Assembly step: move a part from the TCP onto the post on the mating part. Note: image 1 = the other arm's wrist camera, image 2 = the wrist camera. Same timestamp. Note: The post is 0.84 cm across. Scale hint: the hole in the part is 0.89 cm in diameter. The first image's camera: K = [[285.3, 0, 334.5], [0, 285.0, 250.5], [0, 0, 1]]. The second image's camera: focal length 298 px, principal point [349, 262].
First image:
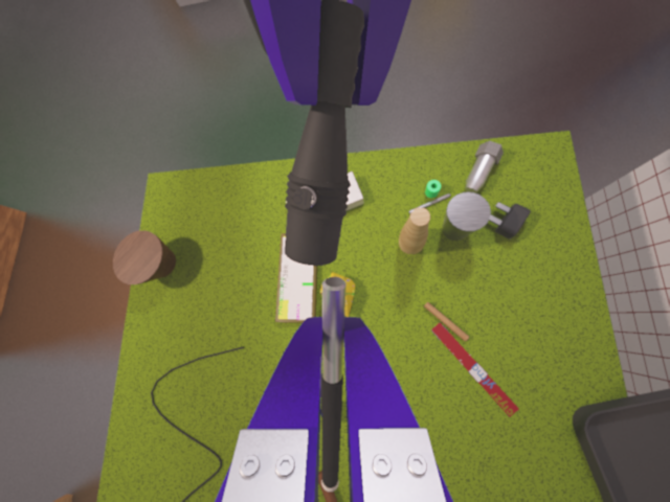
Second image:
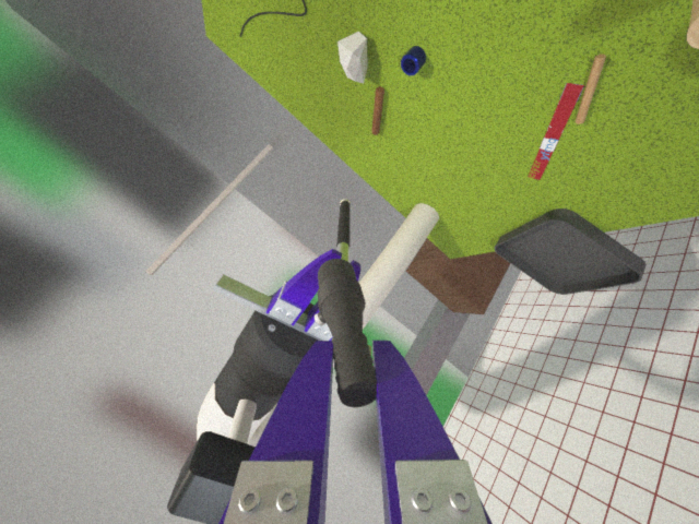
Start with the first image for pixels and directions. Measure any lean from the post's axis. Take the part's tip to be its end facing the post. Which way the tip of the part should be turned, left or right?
It should be turned to the right.
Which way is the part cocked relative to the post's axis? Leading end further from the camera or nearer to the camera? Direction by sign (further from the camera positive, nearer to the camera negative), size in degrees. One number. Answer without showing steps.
-4.1
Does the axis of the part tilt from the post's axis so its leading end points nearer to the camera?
Yes
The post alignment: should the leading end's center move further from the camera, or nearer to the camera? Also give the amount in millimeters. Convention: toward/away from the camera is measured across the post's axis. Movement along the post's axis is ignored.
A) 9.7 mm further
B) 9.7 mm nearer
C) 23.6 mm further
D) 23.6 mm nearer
B
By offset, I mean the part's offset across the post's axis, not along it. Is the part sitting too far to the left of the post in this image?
Yes
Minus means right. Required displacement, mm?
-8.6 mm
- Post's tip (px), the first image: [334, 281]
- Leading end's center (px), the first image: [310, 254]
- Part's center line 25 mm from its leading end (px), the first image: [318, 187]
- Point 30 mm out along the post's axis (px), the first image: [336, 199]
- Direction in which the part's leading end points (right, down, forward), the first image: [-0.14, 0.91, 0.40]
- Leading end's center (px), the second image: [336, 274]
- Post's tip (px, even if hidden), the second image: [341, 287]
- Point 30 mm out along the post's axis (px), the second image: [339, 322]
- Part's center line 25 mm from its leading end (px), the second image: [341, 303]
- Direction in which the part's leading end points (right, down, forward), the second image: [-0.14, -0.50, 0.85]
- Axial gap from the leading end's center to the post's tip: 5.9 mm
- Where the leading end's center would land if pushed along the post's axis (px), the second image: [336, 268]
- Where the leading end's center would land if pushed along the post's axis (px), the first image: [311, 267]
